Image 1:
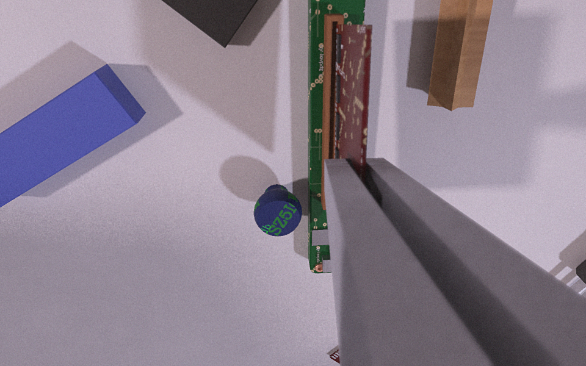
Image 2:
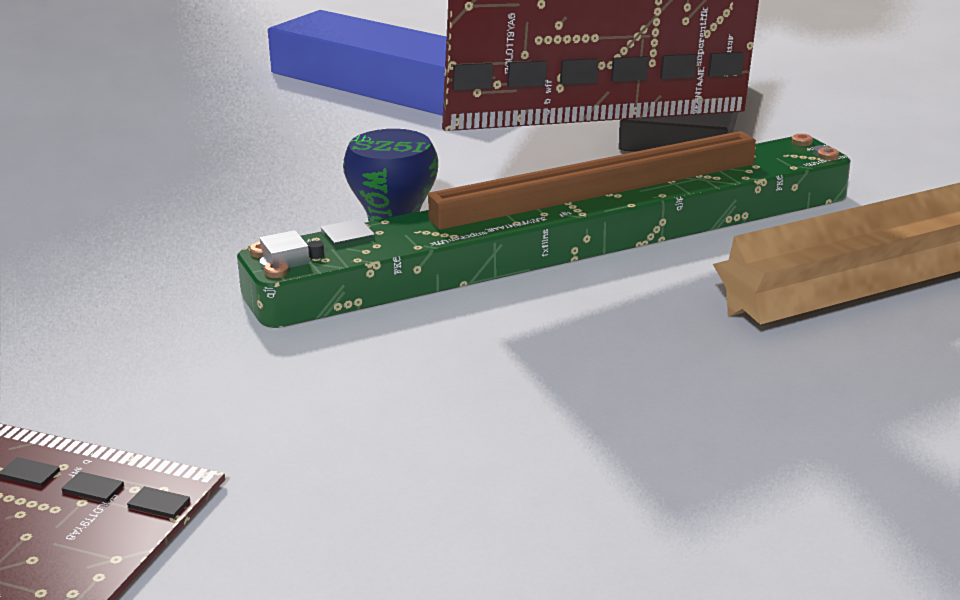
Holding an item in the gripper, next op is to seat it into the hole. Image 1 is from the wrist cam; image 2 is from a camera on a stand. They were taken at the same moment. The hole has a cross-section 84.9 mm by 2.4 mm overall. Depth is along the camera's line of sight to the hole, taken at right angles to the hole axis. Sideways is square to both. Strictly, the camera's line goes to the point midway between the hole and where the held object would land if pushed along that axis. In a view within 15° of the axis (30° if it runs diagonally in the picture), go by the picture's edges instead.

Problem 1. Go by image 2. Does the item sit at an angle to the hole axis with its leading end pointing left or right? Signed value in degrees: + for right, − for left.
-4

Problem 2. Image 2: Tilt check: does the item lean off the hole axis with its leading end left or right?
left

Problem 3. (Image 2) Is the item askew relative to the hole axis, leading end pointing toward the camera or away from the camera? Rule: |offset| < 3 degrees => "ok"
toward
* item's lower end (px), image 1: (336, 132)
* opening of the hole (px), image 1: (332, 124)
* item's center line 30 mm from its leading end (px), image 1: (346, 154)
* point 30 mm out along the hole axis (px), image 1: (345, 151)
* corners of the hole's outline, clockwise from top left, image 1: (332, 25), (338, 25), (332, 203), (327, 204)
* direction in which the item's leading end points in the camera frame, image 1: [-0.02, -0.37, 0.93]
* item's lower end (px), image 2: (600, 120)
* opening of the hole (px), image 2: (598, 164)
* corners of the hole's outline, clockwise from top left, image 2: (444, 192), (735, 135), (740, 138), (448, 196)
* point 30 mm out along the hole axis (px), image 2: (601, 47)
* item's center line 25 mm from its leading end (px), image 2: (610, 17)
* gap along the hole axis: 12 mm
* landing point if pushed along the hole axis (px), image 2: (599, 164)
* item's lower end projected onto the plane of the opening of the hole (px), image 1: (332, 123)

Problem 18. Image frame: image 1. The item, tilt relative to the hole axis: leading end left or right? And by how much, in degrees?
right, 1 degree
